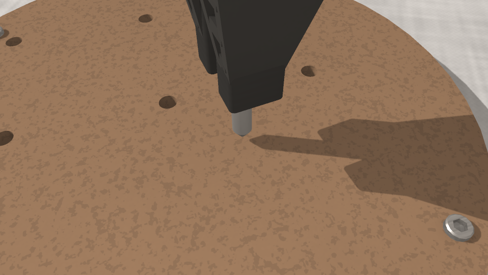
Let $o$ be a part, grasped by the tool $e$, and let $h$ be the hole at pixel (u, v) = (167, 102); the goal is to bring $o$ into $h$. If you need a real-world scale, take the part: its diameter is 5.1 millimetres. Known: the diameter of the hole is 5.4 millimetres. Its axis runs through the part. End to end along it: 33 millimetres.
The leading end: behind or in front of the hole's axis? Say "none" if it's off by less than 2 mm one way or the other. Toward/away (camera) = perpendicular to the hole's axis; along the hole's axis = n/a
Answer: In front
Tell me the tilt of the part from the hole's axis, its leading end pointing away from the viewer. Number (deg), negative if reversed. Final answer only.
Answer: 0
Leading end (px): (242, 135)
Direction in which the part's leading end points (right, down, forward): [0.01, 0.63, 0.77]
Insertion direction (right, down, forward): [0.00, 0.64, 0.77]
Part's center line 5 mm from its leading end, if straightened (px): (242, 122)
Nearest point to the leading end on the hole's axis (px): (166, 97)
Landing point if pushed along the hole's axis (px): (242, 139)
